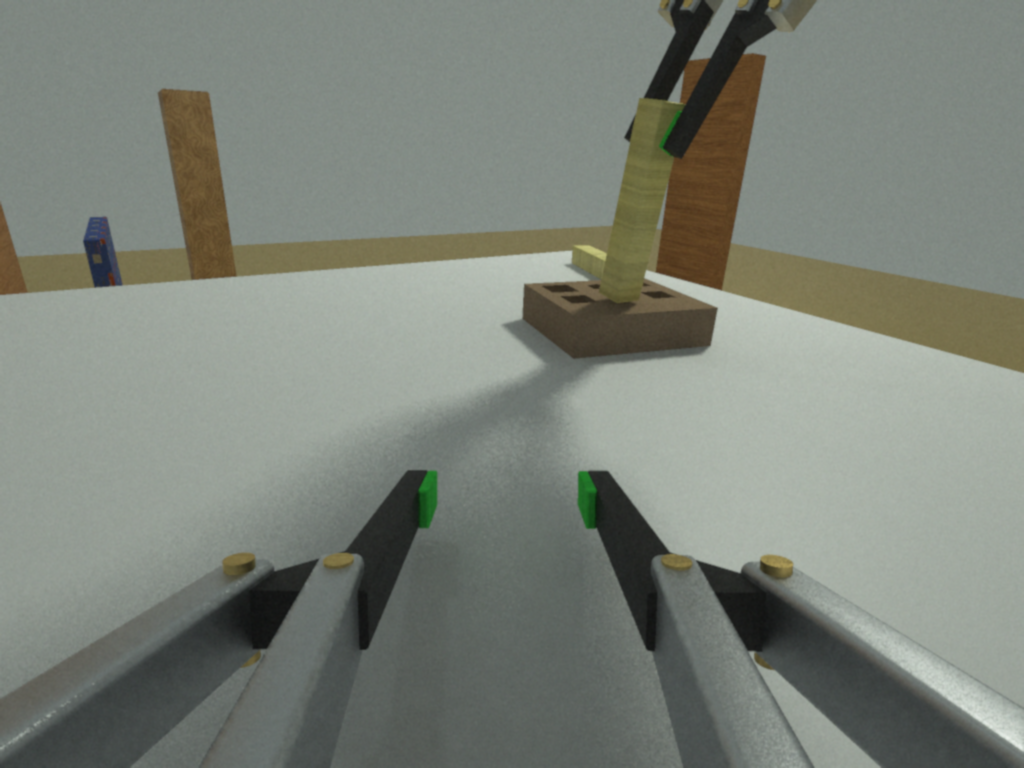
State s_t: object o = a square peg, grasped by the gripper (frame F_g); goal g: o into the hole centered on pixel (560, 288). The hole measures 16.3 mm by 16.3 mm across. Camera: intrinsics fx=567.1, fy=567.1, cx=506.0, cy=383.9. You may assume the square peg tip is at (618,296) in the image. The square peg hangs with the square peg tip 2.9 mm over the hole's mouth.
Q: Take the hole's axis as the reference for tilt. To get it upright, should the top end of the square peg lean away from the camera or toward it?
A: away
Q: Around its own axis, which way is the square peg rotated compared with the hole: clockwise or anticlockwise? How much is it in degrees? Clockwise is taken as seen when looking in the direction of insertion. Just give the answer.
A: 11° anticlockwise
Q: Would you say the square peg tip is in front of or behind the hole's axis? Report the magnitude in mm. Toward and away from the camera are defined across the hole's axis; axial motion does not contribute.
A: Unclear from this view: somewhere between 24.0 mm in front and 14.0 mm in front. I'd look again from closer, or from another side.
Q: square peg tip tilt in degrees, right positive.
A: -5
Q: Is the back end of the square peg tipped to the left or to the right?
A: right
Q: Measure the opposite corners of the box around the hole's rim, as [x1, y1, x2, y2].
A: [541, 284, 579, 292]
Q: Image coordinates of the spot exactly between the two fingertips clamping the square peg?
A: (651,148)
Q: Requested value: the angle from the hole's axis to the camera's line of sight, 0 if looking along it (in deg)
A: 77
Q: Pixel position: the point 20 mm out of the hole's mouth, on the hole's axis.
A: (562,252)
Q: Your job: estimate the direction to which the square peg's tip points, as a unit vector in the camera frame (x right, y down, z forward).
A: [-0.12, 0.86, 0.49]
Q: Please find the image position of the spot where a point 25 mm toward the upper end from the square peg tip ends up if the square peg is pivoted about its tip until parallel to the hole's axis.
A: (624,247)
